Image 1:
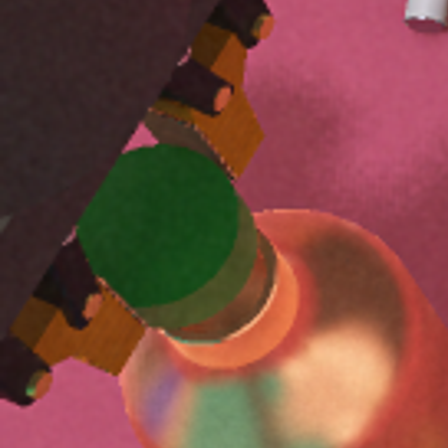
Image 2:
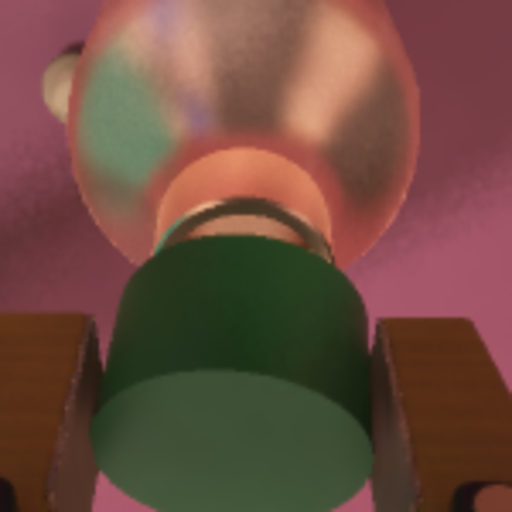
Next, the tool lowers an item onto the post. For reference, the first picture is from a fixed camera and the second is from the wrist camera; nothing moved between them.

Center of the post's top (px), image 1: (211, 280)
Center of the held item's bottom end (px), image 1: (175, 249)
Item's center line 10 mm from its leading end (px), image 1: (163, 236)
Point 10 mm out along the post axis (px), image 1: (194, 261)
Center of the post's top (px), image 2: (243, 283)
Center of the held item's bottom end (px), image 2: (242, 328)
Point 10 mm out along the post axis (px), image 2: (243, 328)
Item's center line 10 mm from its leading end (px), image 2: (236, 394)
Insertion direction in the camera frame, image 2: [0.01, -0.69, 0.72]
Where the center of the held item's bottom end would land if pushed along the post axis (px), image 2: (243, 265)
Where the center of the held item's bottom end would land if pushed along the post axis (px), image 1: (198, 275)
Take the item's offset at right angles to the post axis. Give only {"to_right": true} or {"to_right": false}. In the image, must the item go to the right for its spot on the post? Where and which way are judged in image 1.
{"to_right": true}
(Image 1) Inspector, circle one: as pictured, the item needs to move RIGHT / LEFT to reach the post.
Right
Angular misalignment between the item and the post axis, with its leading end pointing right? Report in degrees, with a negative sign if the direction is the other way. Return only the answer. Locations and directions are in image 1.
-7
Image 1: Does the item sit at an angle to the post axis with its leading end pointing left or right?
Left
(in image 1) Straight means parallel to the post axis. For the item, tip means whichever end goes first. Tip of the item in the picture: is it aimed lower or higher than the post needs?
higher
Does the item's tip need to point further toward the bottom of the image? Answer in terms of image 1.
Yes
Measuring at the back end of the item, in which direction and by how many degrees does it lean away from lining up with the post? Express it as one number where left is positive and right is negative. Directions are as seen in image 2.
+4°
